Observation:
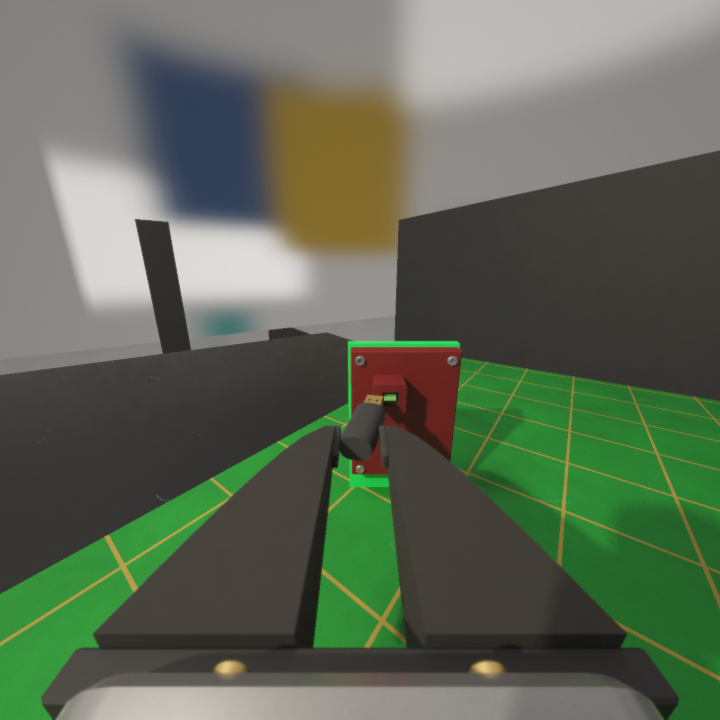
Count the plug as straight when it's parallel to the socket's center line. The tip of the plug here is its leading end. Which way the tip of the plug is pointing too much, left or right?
It points too much to the right.

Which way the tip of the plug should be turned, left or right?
It should be turned to the left.

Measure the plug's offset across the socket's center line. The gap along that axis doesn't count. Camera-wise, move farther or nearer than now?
Farther

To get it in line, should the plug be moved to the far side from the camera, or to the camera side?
To the far side from the camera, 3.2 mm.

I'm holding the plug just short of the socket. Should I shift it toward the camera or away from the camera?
I should shift it away from the camera.

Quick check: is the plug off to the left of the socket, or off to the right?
It's off to the left.

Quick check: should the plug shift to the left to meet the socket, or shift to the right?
It should shift to the right.

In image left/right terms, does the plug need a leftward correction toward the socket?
No
